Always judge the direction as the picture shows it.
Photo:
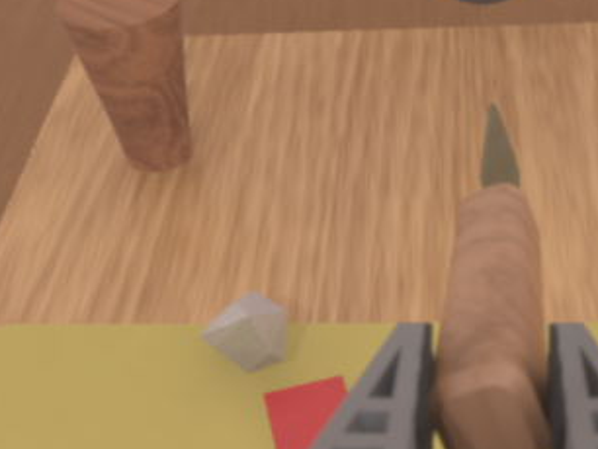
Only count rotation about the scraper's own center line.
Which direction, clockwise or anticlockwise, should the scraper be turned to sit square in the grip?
Clockwise
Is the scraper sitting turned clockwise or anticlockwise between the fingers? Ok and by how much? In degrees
21° anticlockwise
